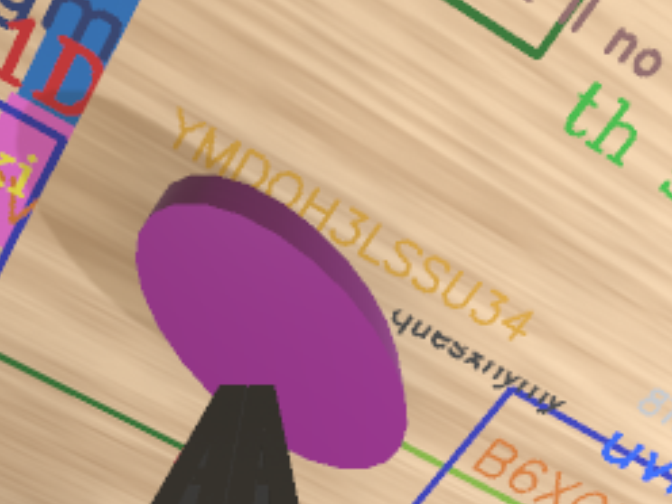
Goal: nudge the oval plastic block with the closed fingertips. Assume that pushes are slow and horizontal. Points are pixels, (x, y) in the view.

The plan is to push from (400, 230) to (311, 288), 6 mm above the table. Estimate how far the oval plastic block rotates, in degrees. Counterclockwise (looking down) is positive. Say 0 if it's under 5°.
0
